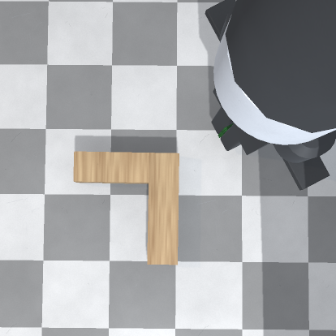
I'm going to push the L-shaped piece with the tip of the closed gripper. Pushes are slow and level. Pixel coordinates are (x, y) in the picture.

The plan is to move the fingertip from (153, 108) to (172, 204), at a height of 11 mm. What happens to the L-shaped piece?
It slides, and turns clockwise by about 45° (seen from above).
